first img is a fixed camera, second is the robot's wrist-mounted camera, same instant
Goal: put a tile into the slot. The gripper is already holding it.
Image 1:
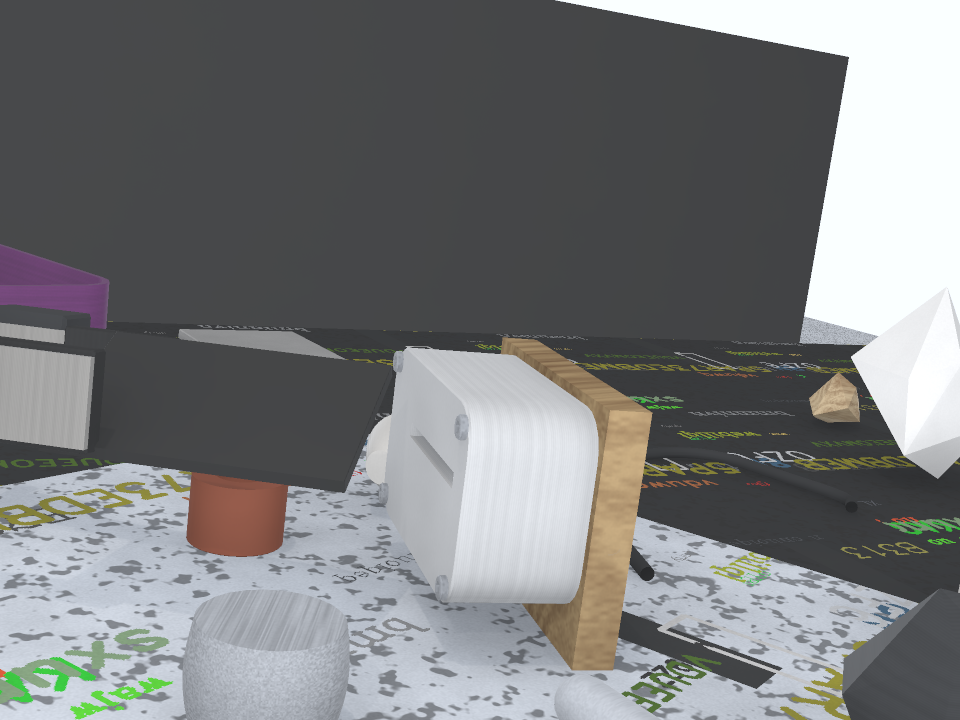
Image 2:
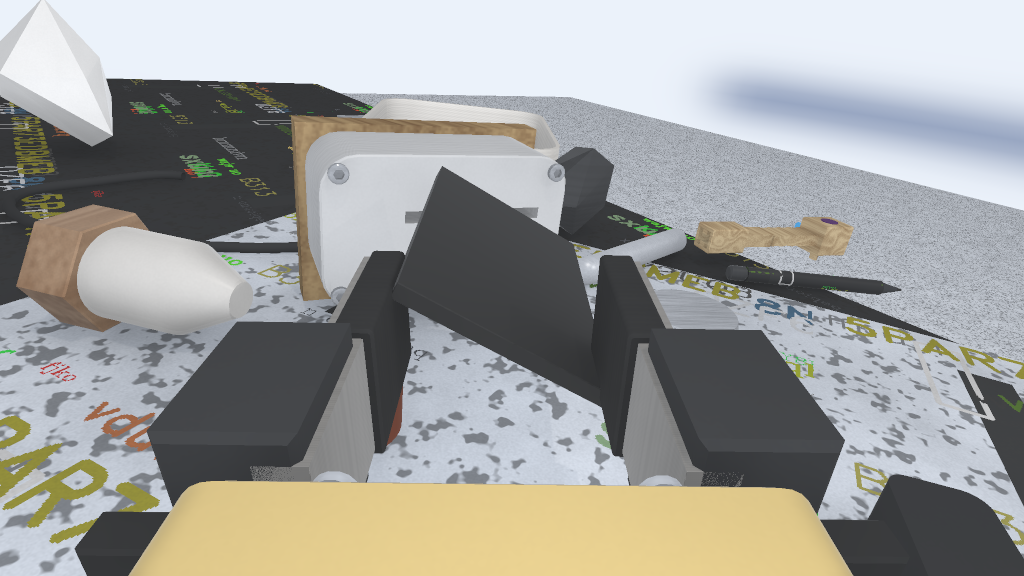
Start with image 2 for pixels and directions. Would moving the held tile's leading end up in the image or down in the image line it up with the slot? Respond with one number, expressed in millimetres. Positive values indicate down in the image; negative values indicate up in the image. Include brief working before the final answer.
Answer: Tip at (506, 210), slot at (474, 215)
Gap along the axis ≈ 17.5 mm
Pushed straight in, it lands at (485, 194)
Its miss has a component of 19.2 px up in the image
Scale that way ≈ 2.8 px/mm
Offset = 19.2 / 2.8 = 6.9 mm
Final answer: 6.9

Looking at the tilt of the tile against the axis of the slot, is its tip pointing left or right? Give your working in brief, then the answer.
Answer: Tip at (506, 210)
50 mm back along its center line: (506, 281)
If it were straight, that would be at (591, 277)
The difference has a component of 77.7 px left
At about 3.77 px/mm, that's 77.7 / 3.77 = 20.6 mm
Its rear end leans asin(20.6 / 50) = 24° that way, so its tip points right
Final answer: right

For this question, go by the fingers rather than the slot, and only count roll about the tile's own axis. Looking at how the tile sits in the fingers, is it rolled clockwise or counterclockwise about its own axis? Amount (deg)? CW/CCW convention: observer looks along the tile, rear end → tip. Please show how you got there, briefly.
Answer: Across its tip, its midline runs from (439, 170) to (570, 248)
Square in the fingers, that would run from (429, 209) to (583, 212)
So it's rolled about 31° clockwise
Final answer: clockwise, 31°

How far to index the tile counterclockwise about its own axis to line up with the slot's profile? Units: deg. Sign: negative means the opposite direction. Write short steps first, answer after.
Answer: Across its tip, its midline runs from (439, 170) to (570, 248)
Matched to the slot, that would run from (429, 202) to (582, 219)
So it's rolled about 25° clockwise
Final answer: 25
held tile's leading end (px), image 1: (370, 425)
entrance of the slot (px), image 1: (430, 452)
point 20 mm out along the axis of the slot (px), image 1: (355, 449)
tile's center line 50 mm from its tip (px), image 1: (183, 401)
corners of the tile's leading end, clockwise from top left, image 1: (392, 365), (392, 376), (345, 493), (344, 481)
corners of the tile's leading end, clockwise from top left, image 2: (442, 165), (573, 243), (566, 252), (436, 175)
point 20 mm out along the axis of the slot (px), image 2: (498, 236)
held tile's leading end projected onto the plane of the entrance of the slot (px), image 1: (436, 429)
